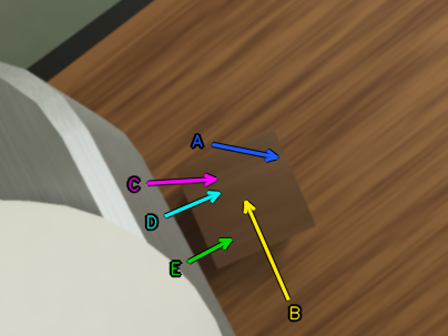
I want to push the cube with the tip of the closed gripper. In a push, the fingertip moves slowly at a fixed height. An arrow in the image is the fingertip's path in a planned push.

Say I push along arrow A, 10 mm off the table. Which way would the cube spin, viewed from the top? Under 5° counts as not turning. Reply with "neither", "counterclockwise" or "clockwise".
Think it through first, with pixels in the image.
The push goes from [213, 144] to [276, 157].
In the image, it goes mostly right.
The center of mass is at [245, 199].
The push's line passes above the center of mass.
Pushing right, above the center of mass, turns it clockwise.
Answer: clockwise
